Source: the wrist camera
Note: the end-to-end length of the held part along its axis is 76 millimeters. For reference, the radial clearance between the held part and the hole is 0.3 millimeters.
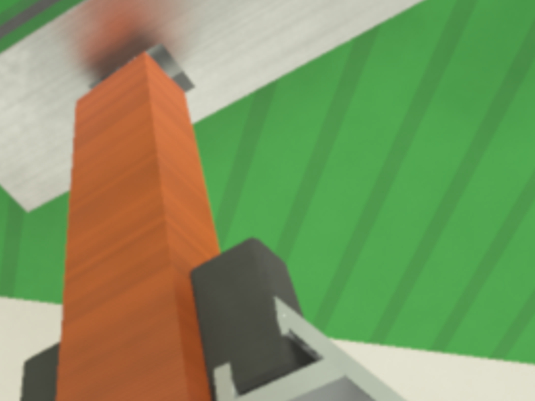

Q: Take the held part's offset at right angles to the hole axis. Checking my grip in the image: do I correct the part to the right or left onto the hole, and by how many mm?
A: Right, 2.6 mm
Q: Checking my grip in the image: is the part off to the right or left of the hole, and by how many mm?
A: Left, 2.6 mm
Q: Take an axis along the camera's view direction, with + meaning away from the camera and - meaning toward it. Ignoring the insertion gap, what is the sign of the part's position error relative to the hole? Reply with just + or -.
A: -
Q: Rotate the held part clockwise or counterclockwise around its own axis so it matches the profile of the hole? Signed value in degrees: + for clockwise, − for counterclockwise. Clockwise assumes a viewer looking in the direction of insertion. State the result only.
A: 5
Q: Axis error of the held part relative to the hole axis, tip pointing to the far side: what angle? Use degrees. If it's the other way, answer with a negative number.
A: 0
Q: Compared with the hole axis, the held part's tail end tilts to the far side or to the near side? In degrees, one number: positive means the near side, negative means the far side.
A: 0
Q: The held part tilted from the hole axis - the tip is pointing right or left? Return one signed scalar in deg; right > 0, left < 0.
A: 0
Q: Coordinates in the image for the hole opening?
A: [141, 86]
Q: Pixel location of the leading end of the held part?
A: [130, 97]
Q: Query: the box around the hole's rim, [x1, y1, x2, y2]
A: [87, 42, 196, 127]
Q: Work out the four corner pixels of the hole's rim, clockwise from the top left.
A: [87, 85], [161, 42], [196, 87], [123, 127]
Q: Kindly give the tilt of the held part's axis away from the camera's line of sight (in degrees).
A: 37 deg
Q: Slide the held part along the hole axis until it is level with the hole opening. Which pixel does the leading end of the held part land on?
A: [128, 80]
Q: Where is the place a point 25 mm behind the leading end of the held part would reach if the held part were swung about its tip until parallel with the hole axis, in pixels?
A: [136, 190]
